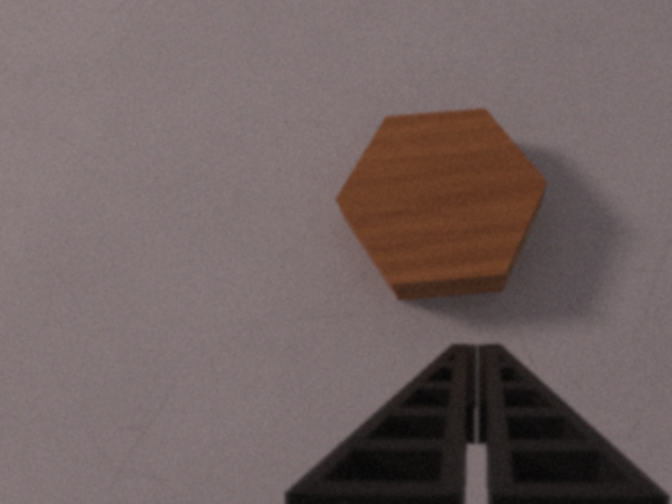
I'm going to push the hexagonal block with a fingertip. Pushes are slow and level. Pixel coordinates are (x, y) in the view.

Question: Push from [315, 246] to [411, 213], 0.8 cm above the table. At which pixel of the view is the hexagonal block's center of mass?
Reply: [443, 202]

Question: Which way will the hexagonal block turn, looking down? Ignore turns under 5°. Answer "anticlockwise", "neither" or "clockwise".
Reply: neither
